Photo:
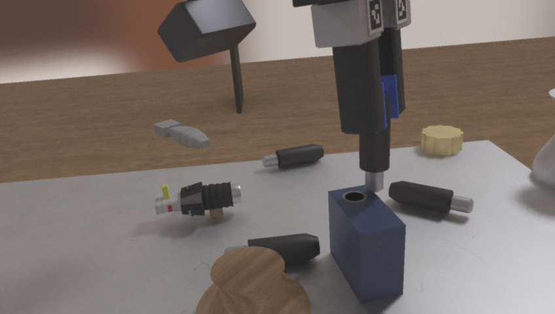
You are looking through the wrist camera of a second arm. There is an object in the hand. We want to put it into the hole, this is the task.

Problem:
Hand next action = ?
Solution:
Shift the object 11 mm left and 6 mm closer to the camera. Then slide it straight in.
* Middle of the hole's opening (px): [354, 196]
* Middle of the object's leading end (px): [374, 189]
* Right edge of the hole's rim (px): [364, 196]
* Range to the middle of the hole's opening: 24.5 cm
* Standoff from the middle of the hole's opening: 2 mm
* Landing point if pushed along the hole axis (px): [374, 192]
